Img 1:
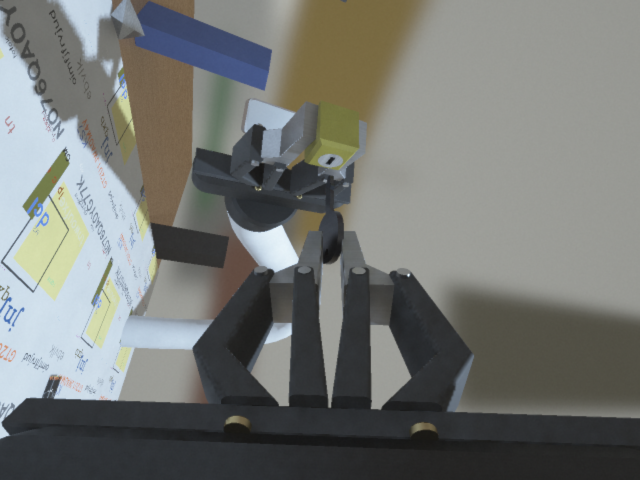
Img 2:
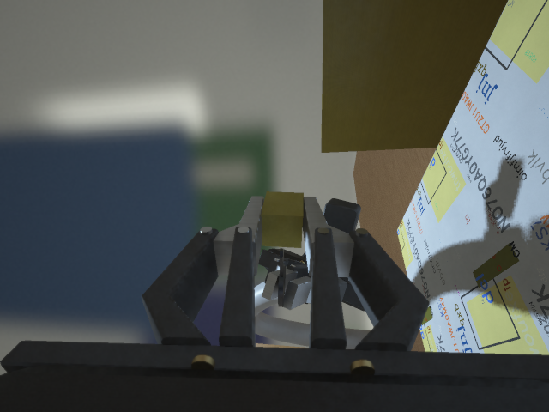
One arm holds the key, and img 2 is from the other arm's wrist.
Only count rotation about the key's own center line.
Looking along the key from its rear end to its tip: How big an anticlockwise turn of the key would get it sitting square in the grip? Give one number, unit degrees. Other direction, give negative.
24
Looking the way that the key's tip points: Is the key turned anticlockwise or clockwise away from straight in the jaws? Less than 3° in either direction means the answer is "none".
clockwise
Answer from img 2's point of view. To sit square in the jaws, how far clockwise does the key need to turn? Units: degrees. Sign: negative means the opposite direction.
24
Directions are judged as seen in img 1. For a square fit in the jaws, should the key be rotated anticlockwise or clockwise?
anticlockwise
